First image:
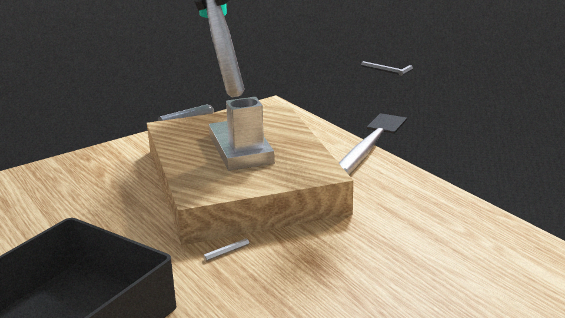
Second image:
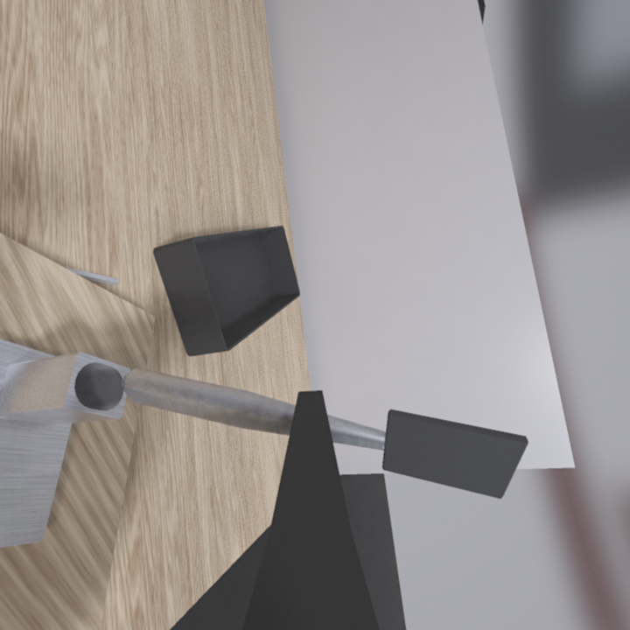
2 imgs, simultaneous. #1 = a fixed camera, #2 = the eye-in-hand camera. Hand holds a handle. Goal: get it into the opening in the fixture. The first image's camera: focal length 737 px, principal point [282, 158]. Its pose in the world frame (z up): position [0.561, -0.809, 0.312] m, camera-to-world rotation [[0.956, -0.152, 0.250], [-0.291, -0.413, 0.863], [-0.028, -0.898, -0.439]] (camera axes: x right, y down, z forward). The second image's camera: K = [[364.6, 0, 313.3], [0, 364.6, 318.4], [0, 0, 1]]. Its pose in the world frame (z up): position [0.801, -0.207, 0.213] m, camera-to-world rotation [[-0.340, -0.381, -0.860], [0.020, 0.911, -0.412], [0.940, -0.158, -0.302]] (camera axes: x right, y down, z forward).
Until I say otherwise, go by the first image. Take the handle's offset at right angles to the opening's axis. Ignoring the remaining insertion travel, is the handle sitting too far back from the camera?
No.
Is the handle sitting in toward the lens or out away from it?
in
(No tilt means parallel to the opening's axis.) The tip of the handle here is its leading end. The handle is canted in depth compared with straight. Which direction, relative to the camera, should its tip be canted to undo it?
Away from the camera
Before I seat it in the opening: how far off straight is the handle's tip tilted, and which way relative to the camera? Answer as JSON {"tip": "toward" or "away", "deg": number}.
{"tip": "toward", "deg": 13}
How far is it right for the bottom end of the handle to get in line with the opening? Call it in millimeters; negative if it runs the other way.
+6
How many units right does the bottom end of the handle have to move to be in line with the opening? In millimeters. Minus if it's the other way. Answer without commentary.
+6
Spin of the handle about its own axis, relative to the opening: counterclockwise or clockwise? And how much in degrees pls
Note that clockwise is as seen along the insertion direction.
33° clockwise
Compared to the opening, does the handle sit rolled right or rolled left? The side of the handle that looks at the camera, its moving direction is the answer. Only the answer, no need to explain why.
left
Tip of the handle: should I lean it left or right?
Left.
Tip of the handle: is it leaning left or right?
Right.
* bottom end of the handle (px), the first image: [236, 95]
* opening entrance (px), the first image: [243, 103]
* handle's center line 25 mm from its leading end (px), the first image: [229, 66]
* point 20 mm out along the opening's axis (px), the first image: [242, 80]
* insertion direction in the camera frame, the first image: [0.03, 0.90, 0.44]
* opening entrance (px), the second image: [101, 386]
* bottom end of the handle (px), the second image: [128, 383]
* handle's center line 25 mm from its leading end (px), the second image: [180, 395]
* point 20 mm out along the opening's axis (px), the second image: [140, 381]
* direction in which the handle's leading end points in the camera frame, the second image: [-0.95, -0.14, 0.27]
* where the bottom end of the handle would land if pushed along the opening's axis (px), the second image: [114, 385]
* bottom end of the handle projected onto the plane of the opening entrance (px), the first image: [237, 104]
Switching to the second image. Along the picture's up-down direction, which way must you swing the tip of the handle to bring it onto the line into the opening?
Downward
